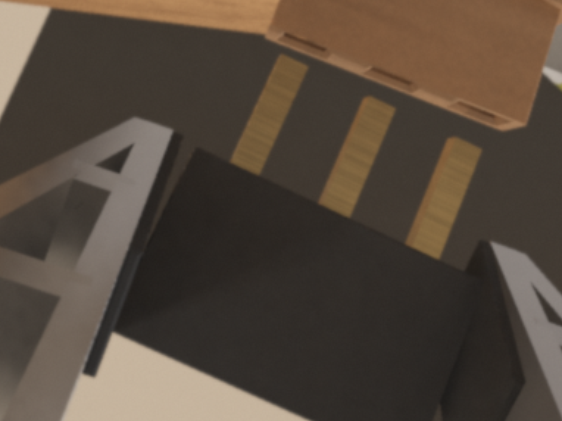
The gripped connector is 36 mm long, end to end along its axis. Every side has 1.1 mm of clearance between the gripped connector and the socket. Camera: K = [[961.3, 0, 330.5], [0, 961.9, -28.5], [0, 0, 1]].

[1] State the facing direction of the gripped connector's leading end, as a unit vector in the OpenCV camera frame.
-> [0.41, -0.87, 0.27]
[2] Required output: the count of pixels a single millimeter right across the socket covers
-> 7.9
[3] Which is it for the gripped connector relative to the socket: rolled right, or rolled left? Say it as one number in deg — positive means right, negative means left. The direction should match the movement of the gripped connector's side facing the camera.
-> 2
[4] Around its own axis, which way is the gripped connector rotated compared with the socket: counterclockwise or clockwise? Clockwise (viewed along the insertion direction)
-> clockwise
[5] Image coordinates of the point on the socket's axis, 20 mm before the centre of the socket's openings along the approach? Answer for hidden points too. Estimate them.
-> (337, 232)
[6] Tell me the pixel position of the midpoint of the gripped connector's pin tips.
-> (379, 103)
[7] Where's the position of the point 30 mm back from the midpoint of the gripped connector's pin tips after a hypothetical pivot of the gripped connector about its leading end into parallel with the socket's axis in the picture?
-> (294, 343)
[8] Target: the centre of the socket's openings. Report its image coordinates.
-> (391, 79)
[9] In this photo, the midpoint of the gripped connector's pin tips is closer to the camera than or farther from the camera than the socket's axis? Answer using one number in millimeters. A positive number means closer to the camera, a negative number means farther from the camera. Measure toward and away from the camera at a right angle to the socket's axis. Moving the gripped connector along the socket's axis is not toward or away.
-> 1.2
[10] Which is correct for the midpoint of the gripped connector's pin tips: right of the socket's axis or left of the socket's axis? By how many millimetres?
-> left, 0.5 mm
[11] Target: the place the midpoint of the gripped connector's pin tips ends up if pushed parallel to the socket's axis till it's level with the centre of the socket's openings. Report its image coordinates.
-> (388, 77)
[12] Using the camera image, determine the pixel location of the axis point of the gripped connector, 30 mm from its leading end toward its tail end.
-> (279, 337)
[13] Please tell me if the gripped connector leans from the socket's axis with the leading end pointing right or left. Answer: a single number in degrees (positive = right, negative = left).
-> 4
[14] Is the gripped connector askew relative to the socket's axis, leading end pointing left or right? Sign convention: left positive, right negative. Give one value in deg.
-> -4
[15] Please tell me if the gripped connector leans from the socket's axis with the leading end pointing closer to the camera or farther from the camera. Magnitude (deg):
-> farther, 1 degree
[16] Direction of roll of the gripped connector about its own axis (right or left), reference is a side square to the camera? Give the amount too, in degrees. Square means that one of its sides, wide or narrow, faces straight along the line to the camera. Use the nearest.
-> right, 10 degrees
